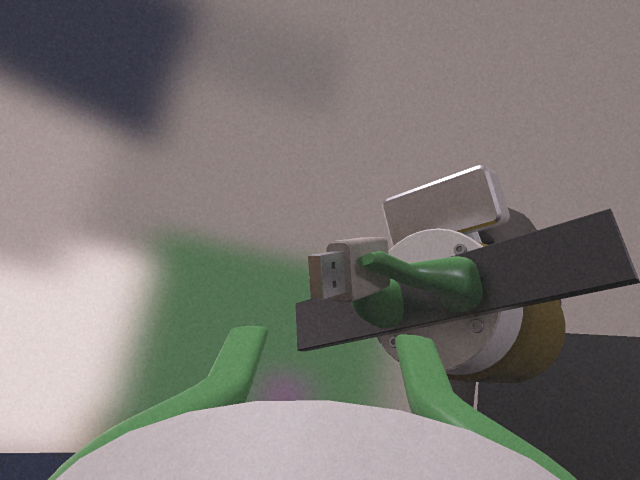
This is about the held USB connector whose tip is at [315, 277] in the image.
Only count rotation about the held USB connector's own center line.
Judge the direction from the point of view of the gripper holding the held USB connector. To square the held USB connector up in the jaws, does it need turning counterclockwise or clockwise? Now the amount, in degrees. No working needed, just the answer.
Clockwise, 16 degrees
